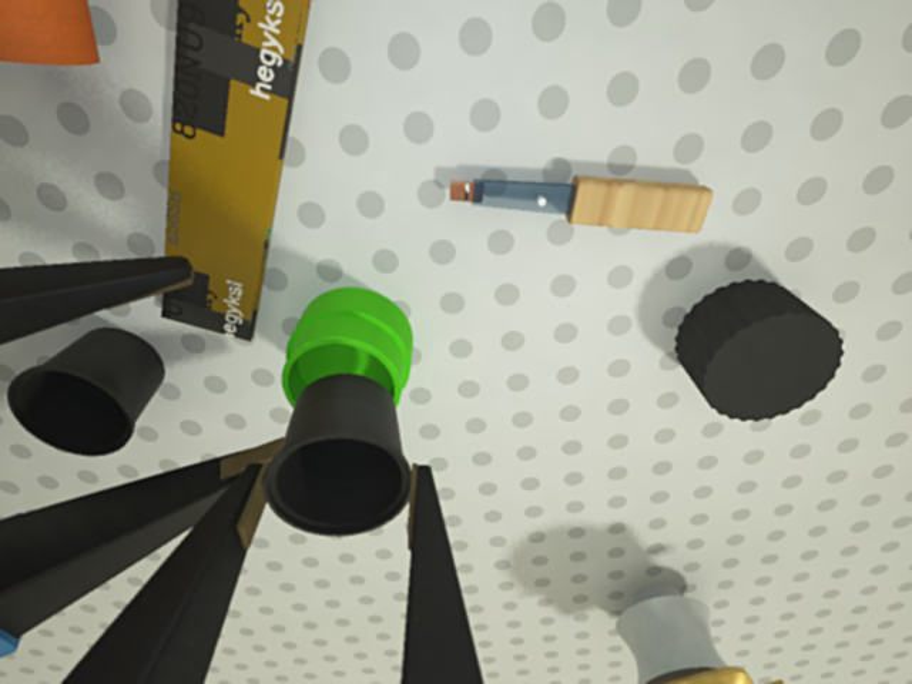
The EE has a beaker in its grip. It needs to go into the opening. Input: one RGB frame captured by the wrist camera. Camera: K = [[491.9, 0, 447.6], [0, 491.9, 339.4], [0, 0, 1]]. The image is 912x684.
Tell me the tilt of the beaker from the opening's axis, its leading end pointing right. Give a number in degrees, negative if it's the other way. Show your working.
Leading end at (345, 414)
20 mm back along its center line: (342, 463)
If it were straight, that would be at (332, 464)
The difference has a component of 8.8 px right
At about 3.84 px/mm, that's 8.8 / 3.84 = 2.3 mm
Its back end leans asin(2.3 / 20) = 7° that way, so its leading end points left
=> -7
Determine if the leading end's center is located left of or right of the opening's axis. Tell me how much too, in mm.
3.3 mm right
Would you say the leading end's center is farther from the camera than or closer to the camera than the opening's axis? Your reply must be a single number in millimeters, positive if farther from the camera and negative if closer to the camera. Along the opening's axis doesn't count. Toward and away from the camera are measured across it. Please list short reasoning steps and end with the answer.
Leading end at (345, 414), opening at (341, 388)
Gap along the axis ≈ 6.6 mm
Pushed straight in, it lands at (349, 400)
Its miss has a component of 9.5 px farther from the camera
Scale that way ≈ 2.53 px/mm
Offset = 9.5 / 2.53 = 3.8 mm
=> +3.8
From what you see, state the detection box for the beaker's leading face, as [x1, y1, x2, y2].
[294, 373, 396, 450]
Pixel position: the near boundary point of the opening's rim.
(353, 345)
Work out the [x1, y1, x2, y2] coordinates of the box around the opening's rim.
[287, 343, 394, 428]
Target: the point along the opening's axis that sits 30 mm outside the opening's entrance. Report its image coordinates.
(320, 461)
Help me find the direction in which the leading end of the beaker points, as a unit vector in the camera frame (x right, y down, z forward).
[-0.12, -0.52, 0.84]
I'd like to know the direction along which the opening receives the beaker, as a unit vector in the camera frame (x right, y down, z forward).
[0.00, -0.53, 0.85]
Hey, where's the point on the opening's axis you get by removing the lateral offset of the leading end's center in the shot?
(337, 402)
